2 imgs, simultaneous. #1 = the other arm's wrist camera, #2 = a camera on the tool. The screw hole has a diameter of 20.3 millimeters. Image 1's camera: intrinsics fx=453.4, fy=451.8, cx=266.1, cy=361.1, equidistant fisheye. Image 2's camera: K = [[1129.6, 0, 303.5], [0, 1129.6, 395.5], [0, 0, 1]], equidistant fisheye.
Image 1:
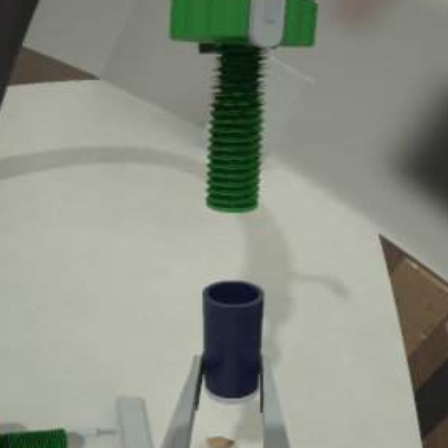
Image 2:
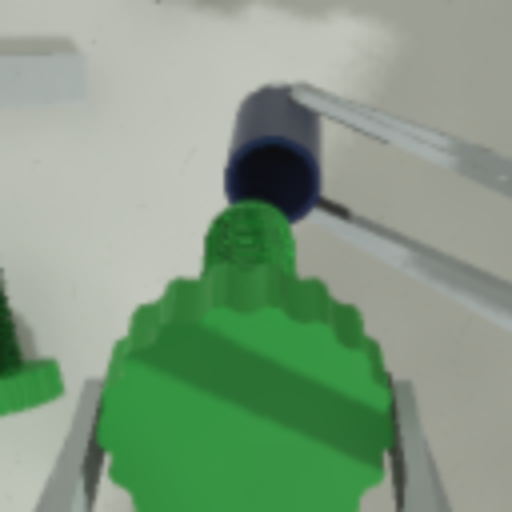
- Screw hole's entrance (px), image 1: (233, 293)
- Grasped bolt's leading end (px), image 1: (232, 205)
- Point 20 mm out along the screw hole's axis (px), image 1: (234, 245)
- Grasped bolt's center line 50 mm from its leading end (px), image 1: (239, 71)
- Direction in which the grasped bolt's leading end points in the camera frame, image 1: [-0.07, 0.80, 0.60]
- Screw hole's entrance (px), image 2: (272, 182)
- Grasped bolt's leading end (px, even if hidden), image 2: (249, 241)
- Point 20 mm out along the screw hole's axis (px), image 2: (269, 214)
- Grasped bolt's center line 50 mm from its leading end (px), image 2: (247, 356)
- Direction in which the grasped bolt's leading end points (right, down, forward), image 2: [-0.03, -0.53, 0.85]
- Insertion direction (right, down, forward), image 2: [0.01, -0.53, 0.85]
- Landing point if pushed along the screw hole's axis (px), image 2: (257, 183)
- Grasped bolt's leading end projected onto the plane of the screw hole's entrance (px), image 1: (229, 289)
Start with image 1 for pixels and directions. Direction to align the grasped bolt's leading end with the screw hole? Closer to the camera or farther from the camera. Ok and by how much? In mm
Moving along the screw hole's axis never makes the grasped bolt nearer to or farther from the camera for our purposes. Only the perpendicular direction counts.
Closer, 3.5 mm
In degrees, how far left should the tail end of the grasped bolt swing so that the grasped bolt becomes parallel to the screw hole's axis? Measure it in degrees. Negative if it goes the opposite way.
1
